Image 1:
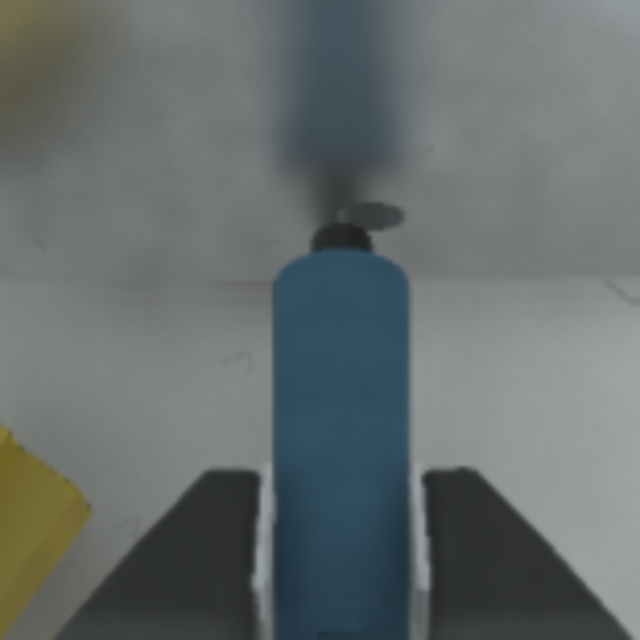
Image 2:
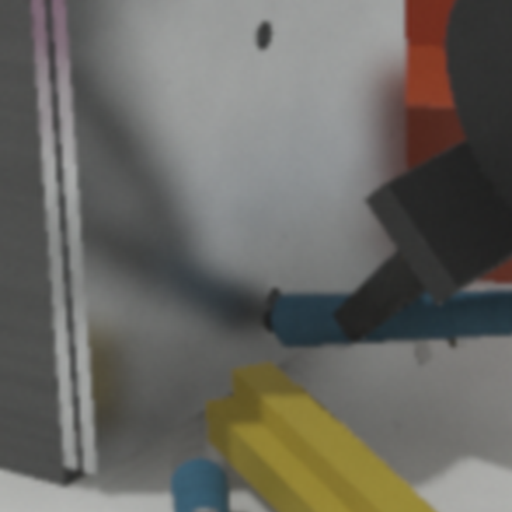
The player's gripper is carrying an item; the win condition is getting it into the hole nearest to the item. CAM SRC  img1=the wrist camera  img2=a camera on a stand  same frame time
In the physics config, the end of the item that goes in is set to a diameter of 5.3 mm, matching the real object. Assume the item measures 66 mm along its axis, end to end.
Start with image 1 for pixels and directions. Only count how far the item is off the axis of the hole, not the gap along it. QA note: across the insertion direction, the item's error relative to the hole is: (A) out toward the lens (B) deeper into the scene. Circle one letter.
B
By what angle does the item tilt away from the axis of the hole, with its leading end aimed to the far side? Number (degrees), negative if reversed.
13
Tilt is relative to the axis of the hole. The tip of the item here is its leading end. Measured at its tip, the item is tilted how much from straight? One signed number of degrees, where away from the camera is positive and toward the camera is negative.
+13°
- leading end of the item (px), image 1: [341, 240]
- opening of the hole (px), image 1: [371, 217]
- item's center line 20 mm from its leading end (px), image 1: [341, 448]
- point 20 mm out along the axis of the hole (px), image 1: [374, 450]
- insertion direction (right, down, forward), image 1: [-0.01, -0.88, 0.47]
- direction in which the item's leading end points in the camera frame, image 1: [0.00, -0.75, 0.66]
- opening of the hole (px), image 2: [273, 301]
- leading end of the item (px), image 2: [270, 321]
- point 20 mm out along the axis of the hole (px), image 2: [353, 319]
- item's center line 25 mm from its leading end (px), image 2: [367, 317]
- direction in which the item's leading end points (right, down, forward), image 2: [-0.80, -0.04, 0.60]
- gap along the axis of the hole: 0.7 mm
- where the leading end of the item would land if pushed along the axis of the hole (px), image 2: [267, 320]
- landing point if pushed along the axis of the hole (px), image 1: [341, 233]
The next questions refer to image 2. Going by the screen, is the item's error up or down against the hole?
The error is down on the screen.
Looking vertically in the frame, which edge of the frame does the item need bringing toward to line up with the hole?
The top edge
